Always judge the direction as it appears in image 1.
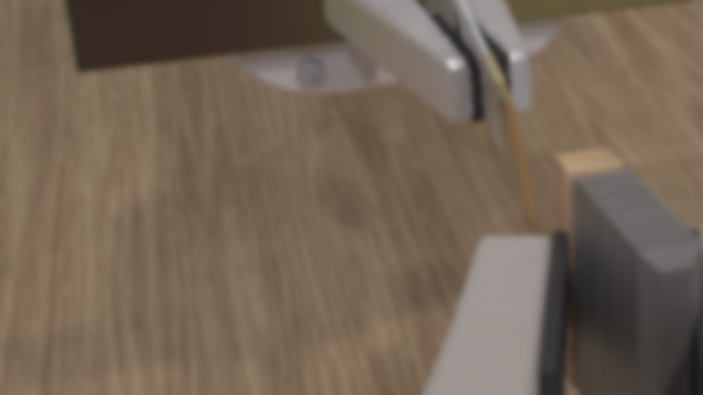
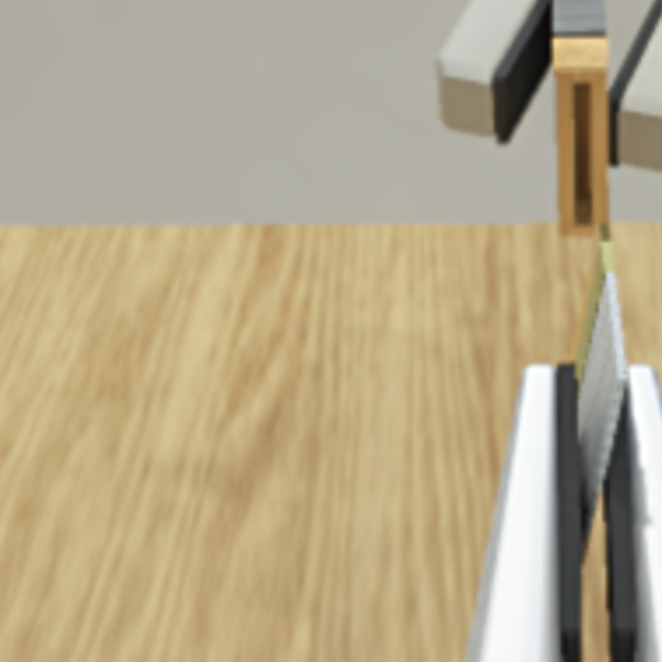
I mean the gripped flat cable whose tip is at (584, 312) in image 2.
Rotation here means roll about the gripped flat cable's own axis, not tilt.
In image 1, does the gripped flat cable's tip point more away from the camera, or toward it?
Toward

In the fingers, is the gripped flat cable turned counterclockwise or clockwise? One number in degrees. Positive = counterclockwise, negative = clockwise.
10
